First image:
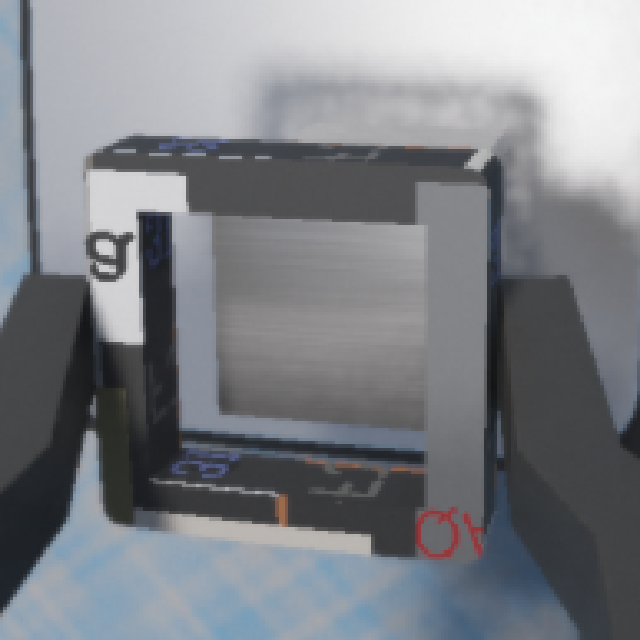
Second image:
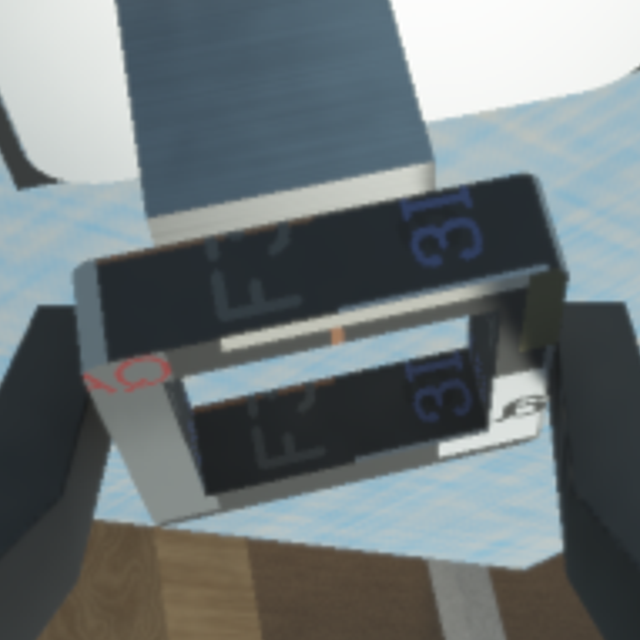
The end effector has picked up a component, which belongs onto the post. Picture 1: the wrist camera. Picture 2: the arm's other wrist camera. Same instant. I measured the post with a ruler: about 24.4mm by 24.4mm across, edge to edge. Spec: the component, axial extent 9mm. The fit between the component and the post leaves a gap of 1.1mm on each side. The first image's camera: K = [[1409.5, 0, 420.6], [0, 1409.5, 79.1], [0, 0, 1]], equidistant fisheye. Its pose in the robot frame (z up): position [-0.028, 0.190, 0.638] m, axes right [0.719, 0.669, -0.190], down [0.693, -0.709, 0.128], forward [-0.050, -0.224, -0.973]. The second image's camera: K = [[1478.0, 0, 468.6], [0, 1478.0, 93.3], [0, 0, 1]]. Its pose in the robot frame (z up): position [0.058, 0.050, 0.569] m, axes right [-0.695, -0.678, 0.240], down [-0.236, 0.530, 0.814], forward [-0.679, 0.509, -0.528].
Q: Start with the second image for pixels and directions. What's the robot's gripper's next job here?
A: It's lined up and straight, so slide it straight on.
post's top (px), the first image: (330, 309)
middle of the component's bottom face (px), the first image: (306, 332)
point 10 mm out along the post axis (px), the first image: (303, 340)
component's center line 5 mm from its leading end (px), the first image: (292, 348)
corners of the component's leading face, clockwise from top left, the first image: (119, 133), (502, 148), (496, 524), (137, 488)
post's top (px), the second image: (302, 257)
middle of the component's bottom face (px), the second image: (323, 316)
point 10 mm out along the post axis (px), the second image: (323, 357)
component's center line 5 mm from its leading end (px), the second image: (334, 368)
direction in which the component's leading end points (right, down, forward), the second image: [-0.24, -0.81, 0.53]
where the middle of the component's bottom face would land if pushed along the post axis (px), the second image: (310, 253)
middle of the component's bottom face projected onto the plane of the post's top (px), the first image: (323, 313)
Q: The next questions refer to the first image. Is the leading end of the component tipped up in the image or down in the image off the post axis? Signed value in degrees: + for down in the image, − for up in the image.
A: 0
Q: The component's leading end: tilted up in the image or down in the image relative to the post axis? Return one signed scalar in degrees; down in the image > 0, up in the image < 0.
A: 0
